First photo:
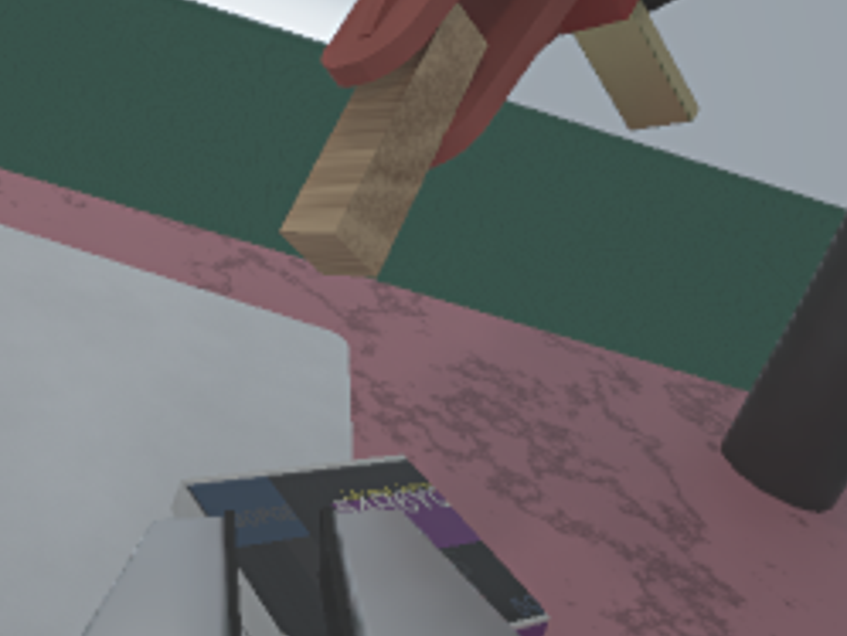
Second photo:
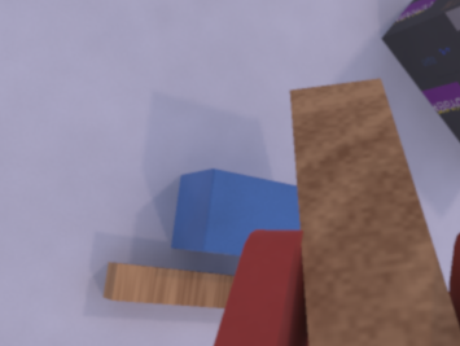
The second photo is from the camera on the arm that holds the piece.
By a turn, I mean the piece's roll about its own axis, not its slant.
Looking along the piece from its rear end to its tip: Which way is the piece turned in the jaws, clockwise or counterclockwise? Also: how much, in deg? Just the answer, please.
4.7 degrees counterclockwise

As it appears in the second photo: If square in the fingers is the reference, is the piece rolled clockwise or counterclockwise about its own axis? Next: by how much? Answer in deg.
4.7 degrees counterclockwise

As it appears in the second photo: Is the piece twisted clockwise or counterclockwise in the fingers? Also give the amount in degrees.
4.7 degrees counterclockwise
